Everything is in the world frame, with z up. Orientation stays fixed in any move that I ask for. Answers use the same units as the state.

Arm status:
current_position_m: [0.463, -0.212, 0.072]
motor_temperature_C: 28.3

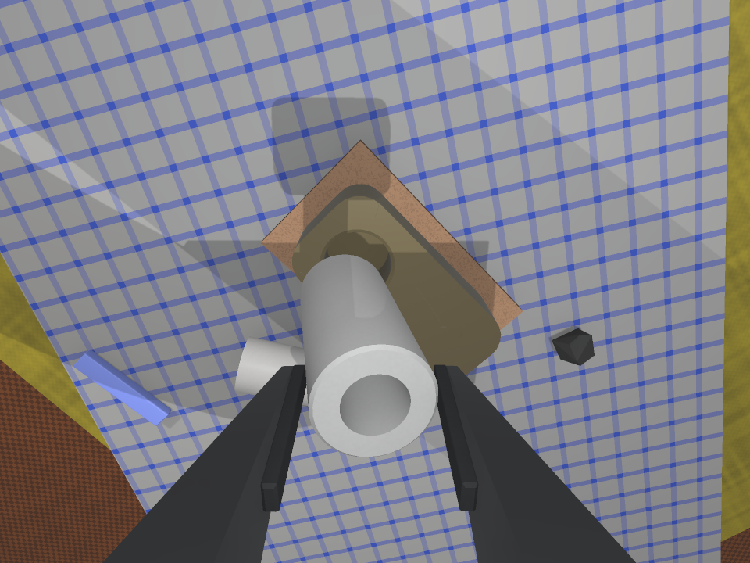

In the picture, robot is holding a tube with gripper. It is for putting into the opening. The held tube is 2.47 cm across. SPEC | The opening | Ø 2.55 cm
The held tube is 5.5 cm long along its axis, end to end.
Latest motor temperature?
28.3 C
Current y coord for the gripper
-0.212
